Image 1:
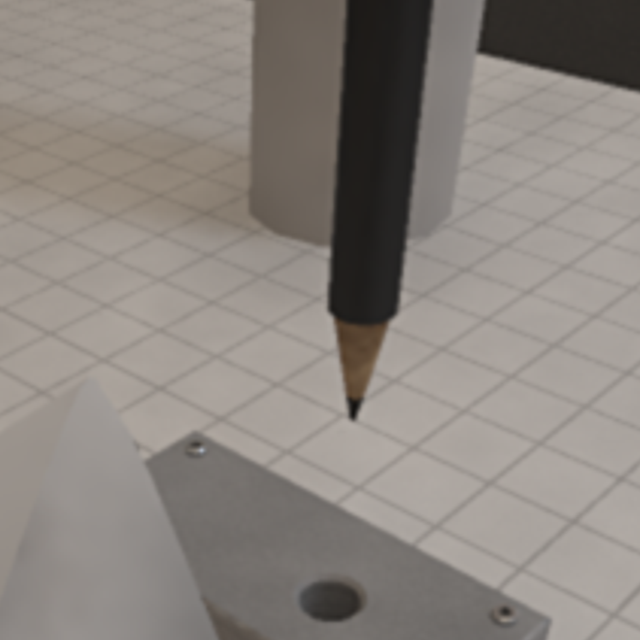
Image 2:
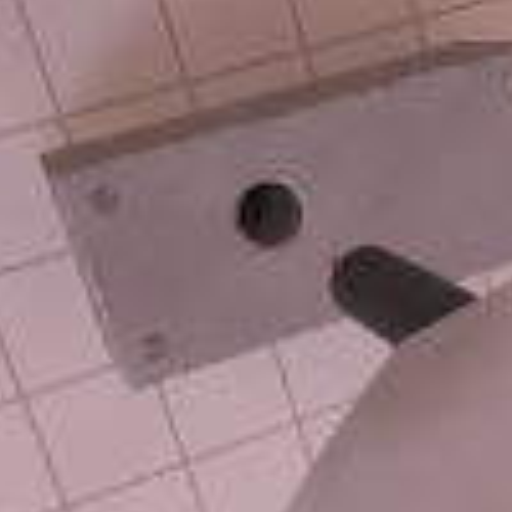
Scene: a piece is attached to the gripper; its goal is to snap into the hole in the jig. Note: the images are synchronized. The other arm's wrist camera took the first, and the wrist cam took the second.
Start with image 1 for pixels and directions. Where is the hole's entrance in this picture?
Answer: (330, 597)
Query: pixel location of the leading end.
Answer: (352, 419)
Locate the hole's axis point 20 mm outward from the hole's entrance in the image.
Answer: (338, 496)
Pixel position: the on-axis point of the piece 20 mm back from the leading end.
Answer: (364, 286)
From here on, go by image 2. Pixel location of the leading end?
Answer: (332, 261)
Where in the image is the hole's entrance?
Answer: (271, 214)
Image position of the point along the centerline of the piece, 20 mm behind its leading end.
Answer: (375, 287)
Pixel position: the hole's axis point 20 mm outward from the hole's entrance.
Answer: (301, 231)
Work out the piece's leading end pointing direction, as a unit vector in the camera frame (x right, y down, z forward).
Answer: [-0.42, -0.21, 0.88]
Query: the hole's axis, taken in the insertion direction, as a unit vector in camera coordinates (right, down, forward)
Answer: [-0.42, -0.21, 0.88]
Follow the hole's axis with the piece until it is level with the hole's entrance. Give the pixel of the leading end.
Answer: (280, 230)
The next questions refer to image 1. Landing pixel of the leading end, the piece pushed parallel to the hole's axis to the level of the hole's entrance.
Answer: (338, 586)
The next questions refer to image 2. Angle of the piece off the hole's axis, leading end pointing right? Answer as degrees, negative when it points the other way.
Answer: 0.0
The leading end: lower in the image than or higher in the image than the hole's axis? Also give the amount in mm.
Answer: 2.7 mm lower
